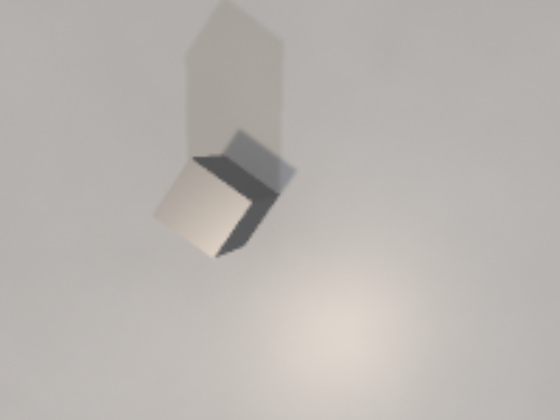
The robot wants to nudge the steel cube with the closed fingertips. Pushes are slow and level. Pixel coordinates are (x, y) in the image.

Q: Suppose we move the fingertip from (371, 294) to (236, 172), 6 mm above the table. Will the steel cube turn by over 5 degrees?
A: Yes.
